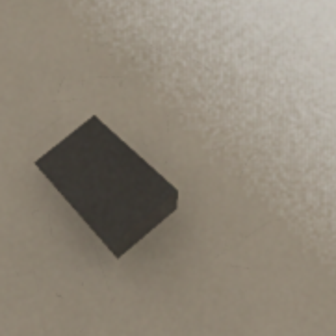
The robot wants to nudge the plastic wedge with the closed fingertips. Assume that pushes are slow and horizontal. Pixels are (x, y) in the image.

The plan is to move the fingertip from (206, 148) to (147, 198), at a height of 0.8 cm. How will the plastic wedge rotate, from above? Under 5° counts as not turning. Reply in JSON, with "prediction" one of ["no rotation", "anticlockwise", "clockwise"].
{"prediction": "clockwise"}
